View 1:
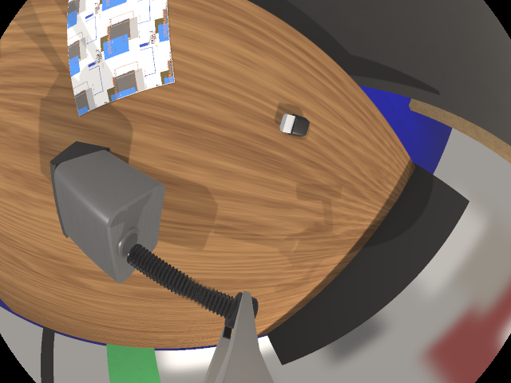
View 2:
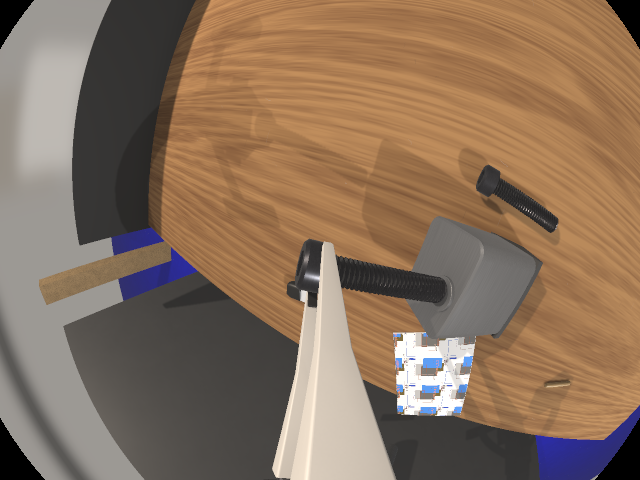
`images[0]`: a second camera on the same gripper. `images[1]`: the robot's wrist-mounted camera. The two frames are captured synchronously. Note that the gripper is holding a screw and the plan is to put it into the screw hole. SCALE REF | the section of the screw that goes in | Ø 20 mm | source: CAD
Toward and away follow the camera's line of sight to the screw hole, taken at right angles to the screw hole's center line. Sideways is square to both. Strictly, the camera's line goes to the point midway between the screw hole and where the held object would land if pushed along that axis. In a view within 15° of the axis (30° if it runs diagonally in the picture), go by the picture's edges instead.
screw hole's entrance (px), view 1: (130, 244)
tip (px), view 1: (133, 253)
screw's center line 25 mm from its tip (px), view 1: (157, 270)
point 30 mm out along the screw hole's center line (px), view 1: (159, 263)
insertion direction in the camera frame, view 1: [-0.91, -0.42, 0.00]
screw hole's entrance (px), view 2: (439, 293)
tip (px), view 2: (438, 290)
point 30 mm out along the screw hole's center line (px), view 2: (408, 290)
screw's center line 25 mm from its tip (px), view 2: (413, 286)
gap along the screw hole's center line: 5.4 mm
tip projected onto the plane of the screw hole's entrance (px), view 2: (443, 290)
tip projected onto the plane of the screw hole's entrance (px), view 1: (128, 249)

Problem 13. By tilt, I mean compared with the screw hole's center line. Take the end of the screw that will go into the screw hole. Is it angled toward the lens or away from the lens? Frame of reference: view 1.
Toward the lens

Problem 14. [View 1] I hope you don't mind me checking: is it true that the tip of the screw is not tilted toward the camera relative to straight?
No

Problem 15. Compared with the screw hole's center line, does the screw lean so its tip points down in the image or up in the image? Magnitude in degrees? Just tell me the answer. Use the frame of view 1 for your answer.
1° up

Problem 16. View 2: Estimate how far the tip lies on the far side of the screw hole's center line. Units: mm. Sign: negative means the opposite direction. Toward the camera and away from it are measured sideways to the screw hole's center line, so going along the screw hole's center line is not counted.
-4.9

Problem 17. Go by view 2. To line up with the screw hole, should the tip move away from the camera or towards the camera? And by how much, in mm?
4.9 mm away
